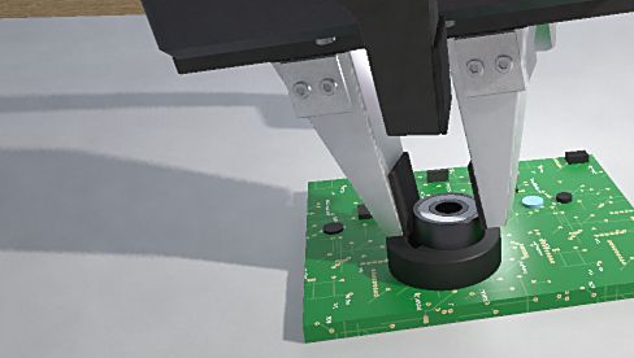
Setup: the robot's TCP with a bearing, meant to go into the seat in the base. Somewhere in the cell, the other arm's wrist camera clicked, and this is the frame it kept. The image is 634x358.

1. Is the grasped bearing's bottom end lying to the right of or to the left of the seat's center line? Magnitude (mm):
2 mm right

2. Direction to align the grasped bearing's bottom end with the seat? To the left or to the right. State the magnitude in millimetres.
2 mm left

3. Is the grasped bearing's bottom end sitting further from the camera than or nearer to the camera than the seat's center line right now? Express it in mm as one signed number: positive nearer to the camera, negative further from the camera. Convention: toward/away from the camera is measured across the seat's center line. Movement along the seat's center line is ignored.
2

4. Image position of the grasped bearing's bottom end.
(449, 232)

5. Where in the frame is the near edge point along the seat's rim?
(444, 251)

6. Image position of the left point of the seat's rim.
(406, 235)

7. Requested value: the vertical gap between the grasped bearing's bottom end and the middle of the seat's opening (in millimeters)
1

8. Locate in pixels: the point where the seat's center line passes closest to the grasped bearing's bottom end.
(443, 230)

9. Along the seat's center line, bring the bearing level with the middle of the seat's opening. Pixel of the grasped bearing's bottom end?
(449, 236)

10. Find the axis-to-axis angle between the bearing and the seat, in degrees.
1.2
